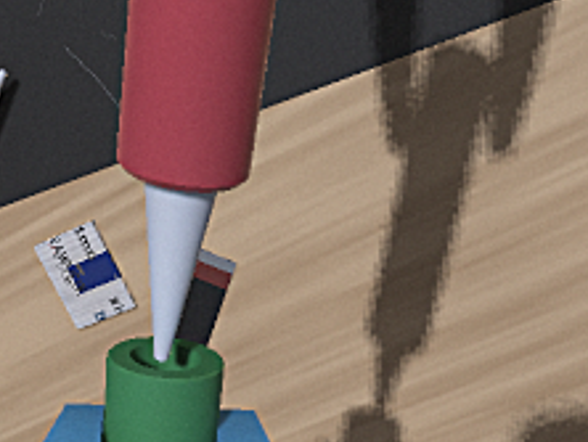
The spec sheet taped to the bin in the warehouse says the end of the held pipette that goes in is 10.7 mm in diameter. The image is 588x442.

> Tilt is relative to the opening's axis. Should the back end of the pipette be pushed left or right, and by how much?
Left, 2°
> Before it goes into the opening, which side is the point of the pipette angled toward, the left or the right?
It's angled toward the left.
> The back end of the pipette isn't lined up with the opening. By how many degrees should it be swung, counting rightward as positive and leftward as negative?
-2°
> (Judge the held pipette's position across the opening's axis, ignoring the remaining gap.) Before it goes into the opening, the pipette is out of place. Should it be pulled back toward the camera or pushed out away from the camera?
Pushed out
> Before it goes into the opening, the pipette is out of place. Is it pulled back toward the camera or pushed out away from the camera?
Pulled back
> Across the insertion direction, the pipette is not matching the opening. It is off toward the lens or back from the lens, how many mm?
Toward the lens, 4 mm.
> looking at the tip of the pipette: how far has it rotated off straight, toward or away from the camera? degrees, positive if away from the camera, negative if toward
+4°
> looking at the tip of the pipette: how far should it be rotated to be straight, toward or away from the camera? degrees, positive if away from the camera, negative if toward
-4°
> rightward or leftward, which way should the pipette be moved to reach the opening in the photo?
rightward
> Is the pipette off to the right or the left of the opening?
It's off to the left.
